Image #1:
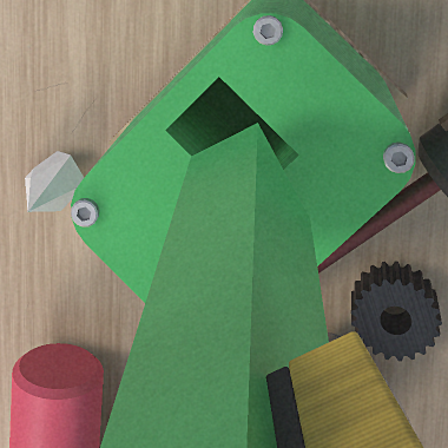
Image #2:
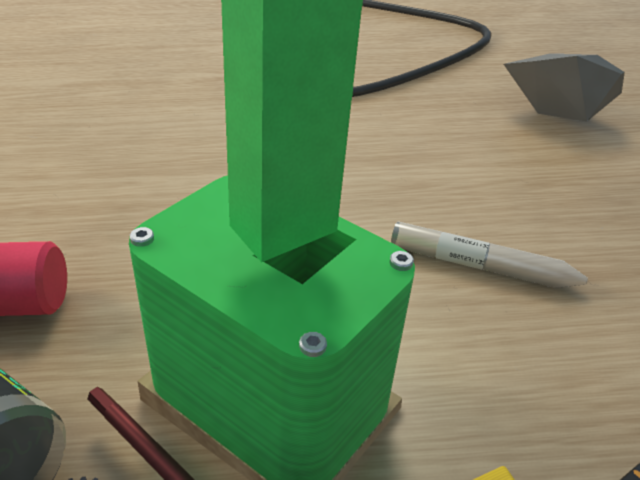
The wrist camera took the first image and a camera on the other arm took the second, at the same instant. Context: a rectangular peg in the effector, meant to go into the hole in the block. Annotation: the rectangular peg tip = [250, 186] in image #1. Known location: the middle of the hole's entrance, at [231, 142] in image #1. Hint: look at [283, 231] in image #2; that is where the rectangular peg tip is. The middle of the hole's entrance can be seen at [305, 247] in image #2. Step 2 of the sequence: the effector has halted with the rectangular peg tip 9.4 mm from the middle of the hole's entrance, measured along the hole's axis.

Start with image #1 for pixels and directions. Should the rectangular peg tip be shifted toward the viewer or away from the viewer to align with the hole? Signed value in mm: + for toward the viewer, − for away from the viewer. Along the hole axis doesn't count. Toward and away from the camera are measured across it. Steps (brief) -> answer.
Image #1: tip at [250, 186], hole at [231, 142]
Image #2: tip at [283, 231], hole at [305, 247]
Let g be the gap along the axis, d the offset away from image #1's camera, and s the offset to the right in image #1
s ≈ 6.0 mm
In image #1 it looks 7.1 mm out along the axis: 0.27 g + 0.96 d - 0.06 s = 7.1
In image #2 it looks 3.7 mm out along the axis: 0.77 g + 0.07 d - 0.64 s = 3.7
Solving: g = 9.3 mm, d = 5.1 mm
Answer: +5.1

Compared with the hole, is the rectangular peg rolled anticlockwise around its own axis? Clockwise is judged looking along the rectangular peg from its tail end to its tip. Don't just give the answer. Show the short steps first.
Across its tip, its midline runs from [221, 200] to [279, 171]
Matched to the hole, that would run from [227, 208] to [273, 163]
So it's rolled about 17° clockwise
Answer: No

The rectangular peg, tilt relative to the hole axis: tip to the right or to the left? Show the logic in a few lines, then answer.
Tip at [250, 186]
50 mm back along its center line: [244, 289]
If it were straight, that would be at [229, 290]
The difference has a component of 14.9 px to the right
At about 6.94 px/mm, that's 14.9 / 6.94 = 2.1 mm
Its tail end leans asin(2.1 / 50) = 2° that way, so its tip points to the left
Answer: Left

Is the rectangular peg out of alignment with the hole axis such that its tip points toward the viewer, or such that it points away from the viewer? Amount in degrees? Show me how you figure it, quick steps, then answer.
If it were straight, the rectangular peg would be seen about 18° from end-on
It's seen about 17° from end-on
Its tail end leans 18 - 17 = 1° toward the viewer, so its tip points away from the viewer
Answer: Away, 1°

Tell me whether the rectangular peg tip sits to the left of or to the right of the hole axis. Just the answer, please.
Right
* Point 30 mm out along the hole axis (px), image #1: [217, 185]
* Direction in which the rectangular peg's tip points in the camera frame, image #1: [0.12, -0.10, 0.99]
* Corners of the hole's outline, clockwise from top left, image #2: [252, 255], [308, 214], [356, 239], [302, 284]
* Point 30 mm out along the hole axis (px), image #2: [310, 150]
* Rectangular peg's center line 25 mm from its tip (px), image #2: [286, 147]
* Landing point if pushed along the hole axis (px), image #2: [282, 259]
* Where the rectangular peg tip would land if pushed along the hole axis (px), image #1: [253, 172]

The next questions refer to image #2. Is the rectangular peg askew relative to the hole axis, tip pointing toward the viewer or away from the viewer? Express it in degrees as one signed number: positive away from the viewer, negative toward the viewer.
+3

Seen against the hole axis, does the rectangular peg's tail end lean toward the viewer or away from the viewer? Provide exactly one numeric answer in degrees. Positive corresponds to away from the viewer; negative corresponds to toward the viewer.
-3
